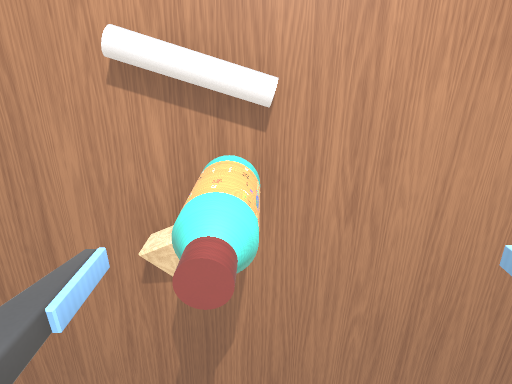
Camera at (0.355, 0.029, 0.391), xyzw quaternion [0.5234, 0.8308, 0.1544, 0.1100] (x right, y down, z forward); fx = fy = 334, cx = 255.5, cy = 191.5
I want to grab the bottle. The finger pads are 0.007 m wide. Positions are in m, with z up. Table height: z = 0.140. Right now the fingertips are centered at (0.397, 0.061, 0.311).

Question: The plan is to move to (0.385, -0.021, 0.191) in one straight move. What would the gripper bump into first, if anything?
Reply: Nothing
